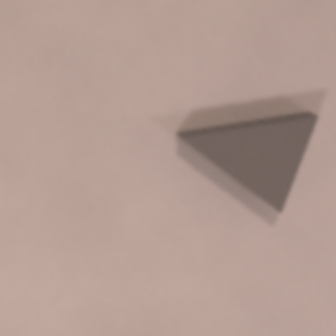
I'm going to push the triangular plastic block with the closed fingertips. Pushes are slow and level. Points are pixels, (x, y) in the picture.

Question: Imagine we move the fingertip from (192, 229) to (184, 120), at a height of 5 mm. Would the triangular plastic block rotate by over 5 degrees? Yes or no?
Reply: Yes
